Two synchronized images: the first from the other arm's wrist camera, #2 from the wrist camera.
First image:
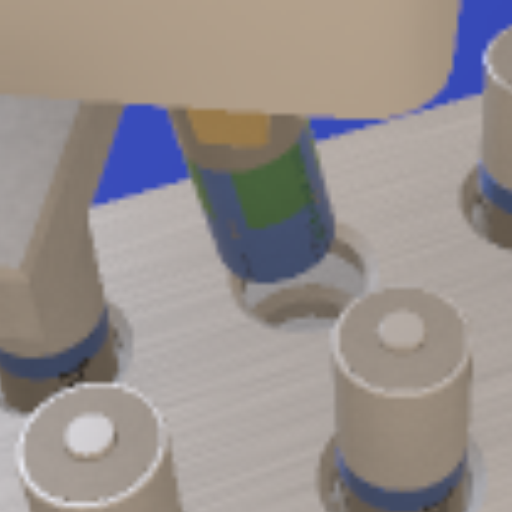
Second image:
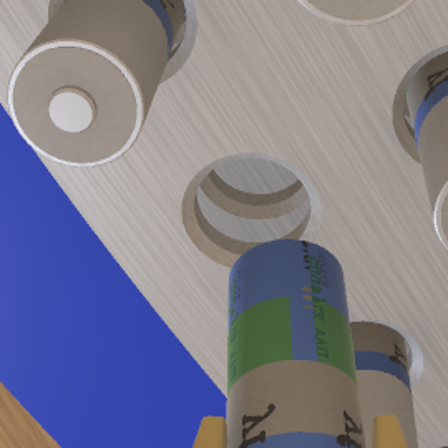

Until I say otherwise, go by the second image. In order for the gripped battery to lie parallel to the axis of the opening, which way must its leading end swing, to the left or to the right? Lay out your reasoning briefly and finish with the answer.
Leading end at [286, 279]
20 mm back along its center line: [293, 403]
If it were straight, that would be at [281, 387]
The difference has a component of 13.9 px to the right
At about 9.37 px/mm, that's 13.9 / 9.37 = 1.5 mm
Its tail end leans asin(1.5 / 20) = 4° that way, so its leading end points to the left
Answer: Right
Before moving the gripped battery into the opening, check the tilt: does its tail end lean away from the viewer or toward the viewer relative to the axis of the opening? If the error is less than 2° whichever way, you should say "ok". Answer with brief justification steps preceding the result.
If it were straight, the gripped battery would be seen about 36° from end-on
It's seen about 44° from end-on
Its tail end leans 44 - 36 = 8° away from the viewer, so its leading end points toward the viewer
Answer: Away
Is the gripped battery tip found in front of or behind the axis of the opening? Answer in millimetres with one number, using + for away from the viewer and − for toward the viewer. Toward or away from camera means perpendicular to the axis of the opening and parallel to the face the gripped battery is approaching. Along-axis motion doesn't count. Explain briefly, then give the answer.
The second image: leading end at [286, 279], opening at [251, 214]
The first image: leading end at [276, 236], opening at [304, 272]
Let g be the gap along the axis, d the offset away from the second image's camera, and s the offset to the right in the second image
s ≈ 5.1 mm
In the second image it looks 7.7 mm out along the axis: 0.54 g + 0.84 d - 0.03 s = 7.7
In the first image it looks -3.0 mm across the axis (right is positive): -0.96 d - 0.29 s = -3.0
Solving: g = 12.1 mm, d = 1.6 mm
Answer: +1.6
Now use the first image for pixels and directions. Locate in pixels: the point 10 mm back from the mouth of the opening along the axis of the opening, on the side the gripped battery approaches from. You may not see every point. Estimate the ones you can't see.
[300, 218]
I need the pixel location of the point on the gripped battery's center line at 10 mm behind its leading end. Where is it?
[259, 180]
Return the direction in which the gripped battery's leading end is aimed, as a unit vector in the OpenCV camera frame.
[0.13, 0.68, 0.72]
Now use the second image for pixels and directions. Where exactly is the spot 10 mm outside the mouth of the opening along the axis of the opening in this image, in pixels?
[246, 256]
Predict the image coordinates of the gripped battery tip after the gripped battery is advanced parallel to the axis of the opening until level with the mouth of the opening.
[288, 227]
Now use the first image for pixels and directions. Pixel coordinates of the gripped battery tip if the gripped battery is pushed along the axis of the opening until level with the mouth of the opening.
[282, 301]
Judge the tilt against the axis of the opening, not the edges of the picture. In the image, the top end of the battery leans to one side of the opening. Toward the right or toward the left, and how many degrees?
Toward the left, 8°
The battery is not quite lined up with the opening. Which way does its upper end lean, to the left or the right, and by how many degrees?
To the left, 8°
